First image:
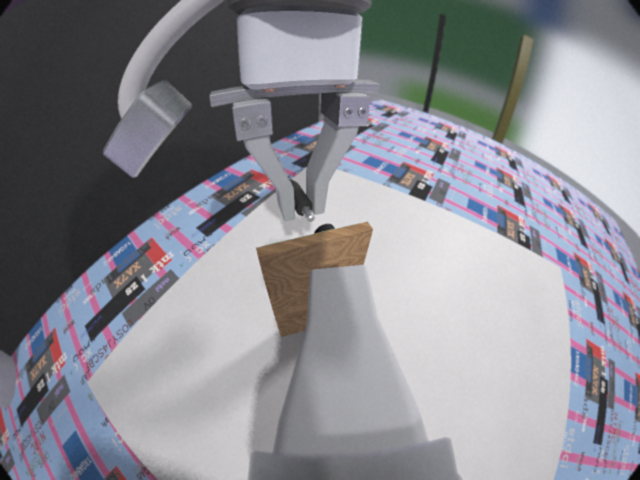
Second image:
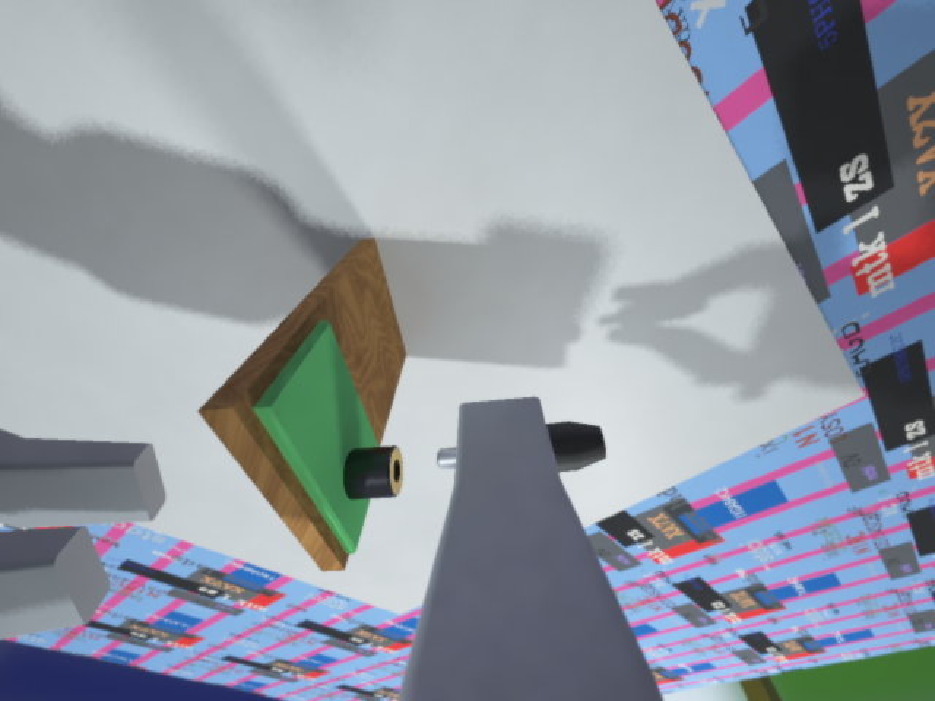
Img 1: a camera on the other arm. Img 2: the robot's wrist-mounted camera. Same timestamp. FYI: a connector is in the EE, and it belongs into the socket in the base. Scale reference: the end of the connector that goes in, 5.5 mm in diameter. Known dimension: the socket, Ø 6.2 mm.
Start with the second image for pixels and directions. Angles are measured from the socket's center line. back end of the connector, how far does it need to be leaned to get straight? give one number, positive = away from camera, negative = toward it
+6°
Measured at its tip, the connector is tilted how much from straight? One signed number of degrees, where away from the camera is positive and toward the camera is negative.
+6°
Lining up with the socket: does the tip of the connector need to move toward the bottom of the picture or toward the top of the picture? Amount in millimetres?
2 mm down
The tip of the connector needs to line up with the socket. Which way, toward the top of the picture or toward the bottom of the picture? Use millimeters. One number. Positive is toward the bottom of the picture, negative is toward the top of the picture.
2
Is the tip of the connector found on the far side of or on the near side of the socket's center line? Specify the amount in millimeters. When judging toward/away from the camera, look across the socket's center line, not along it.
3 mm to the near side
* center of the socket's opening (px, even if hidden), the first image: (324, 231)
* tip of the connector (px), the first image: (311, 219)
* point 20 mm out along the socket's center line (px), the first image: (313, 210)
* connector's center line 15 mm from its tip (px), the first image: (302, 205)
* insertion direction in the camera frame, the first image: [0.34, 0.69, -0.63]
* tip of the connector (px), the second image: (438, 459)
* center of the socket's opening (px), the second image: (396, 470)
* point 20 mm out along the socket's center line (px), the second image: (469, 465)
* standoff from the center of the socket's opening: 12 mm
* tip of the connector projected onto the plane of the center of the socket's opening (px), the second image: (393, 462)
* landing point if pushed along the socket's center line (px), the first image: (318, 232)
